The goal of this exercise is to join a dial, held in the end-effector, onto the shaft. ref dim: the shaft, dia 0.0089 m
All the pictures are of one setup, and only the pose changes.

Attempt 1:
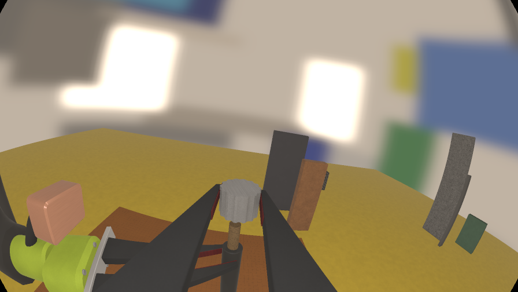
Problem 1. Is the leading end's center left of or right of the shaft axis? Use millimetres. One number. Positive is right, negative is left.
1.3

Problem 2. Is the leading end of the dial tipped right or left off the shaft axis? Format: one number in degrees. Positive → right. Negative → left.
1.4
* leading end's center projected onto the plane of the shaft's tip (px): (237, 223)

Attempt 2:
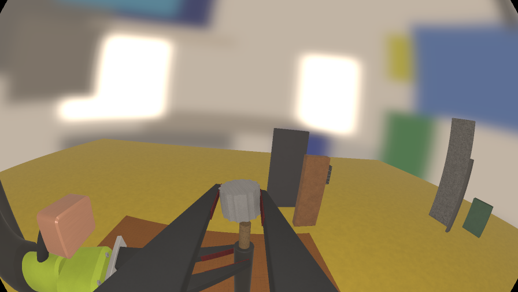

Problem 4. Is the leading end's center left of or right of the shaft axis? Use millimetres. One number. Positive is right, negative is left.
-2.9

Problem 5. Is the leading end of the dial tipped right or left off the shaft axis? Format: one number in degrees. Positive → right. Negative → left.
7.6
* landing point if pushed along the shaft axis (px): (241, 224)

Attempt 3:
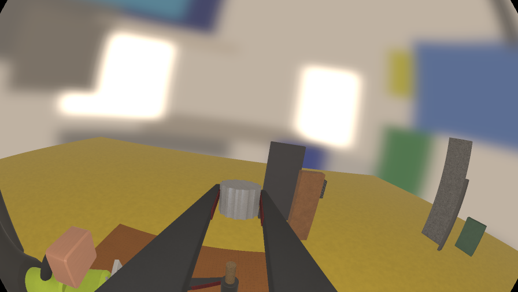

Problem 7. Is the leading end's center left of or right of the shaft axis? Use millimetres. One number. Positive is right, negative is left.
1.4

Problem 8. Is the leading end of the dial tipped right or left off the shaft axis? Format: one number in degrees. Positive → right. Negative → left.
1.2
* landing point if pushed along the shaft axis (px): (232, 265)
